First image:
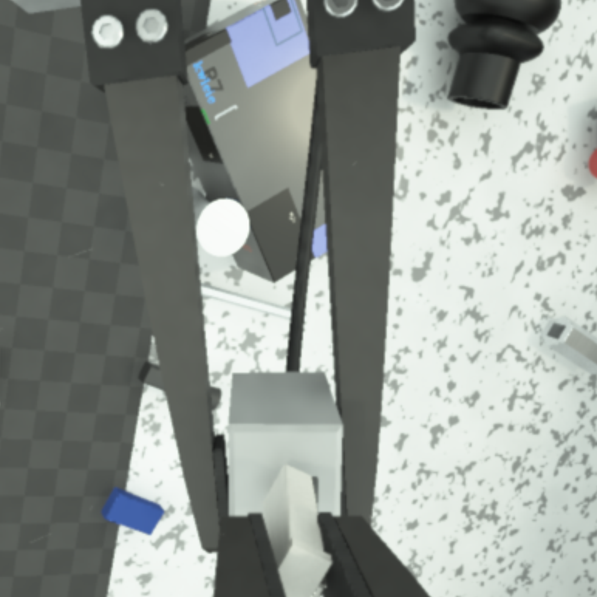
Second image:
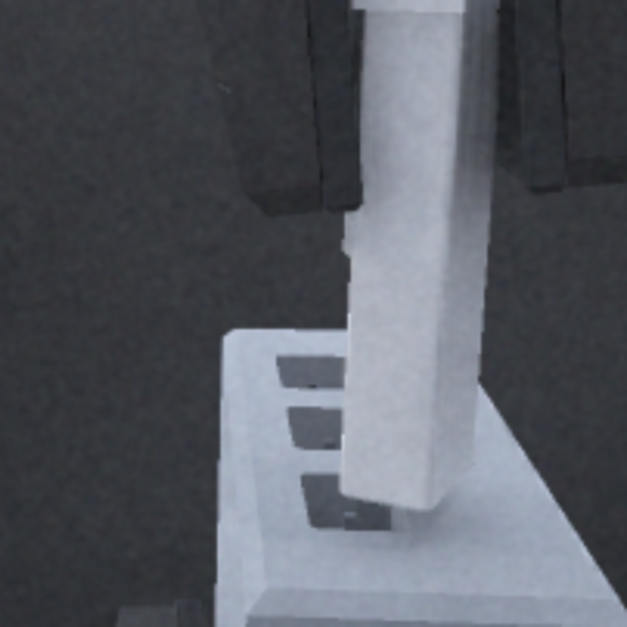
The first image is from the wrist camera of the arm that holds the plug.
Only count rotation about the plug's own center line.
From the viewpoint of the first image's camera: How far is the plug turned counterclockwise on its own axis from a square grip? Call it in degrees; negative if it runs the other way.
-24
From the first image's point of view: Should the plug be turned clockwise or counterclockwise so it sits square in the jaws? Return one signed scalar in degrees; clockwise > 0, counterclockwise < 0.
-24
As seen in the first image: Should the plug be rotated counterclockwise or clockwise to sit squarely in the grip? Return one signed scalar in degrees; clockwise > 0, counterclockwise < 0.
-24
